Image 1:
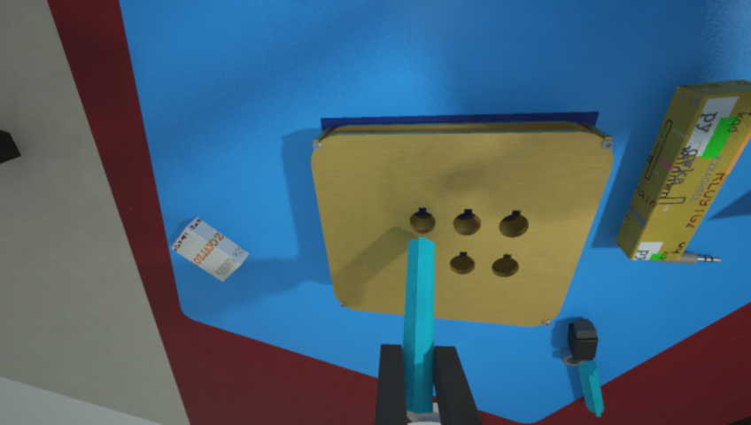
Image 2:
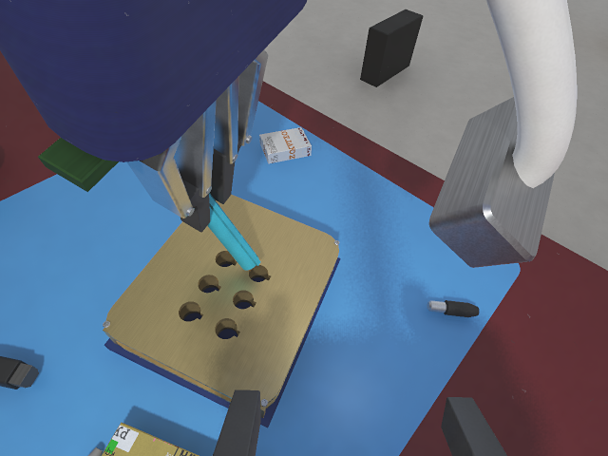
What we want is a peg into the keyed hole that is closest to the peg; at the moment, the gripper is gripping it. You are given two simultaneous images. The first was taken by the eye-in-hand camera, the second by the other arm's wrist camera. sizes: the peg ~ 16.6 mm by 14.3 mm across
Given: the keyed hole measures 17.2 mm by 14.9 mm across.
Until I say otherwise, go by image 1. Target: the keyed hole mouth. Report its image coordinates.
x=422, y=222
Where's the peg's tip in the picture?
x=421, y=243
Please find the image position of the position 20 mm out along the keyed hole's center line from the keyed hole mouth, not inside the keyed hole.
x=420, y=243
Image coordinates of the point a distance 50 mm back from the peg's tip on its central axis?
x=418, y=343
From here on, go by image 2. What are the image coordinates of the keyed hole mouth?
x=258, y=273
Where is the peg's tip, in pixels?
x=250, y=262
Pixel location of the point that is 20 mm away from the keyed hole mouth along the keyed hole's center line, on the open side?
x=258, y=259
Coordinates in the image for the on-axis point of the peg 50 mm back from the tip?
x=212, y=214
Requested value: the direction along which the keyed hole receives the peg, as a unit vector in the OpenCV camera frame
[-0.11, 0.58, 0.80]
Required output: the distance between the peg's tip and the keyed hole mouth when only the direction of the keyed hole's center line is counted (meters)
0.0105 m
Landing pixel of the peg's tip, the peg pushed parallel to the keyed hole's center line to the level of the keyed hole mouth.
x=250, y=269
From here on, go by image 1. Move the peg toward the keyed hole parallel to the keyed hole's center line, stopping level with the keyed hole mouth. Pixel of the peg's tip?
x=422, y=232
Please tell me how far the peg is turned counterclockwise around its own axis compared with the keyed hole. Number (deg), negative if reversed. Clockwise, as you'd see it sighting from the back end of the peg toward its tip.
-3.8
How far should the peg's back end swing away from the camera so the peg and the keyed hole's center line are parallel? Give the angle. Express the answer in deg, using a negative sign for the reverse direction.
-33.9
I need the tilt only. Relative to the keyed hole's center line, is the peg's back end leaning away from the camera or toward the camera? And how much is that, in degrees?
Away, 33.9°
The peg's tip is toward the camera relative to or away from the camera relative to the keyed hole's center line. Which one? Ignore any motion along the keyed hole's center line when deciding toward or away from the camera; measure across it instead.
Away
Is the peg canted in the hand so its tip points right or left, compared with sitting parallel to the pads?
Right
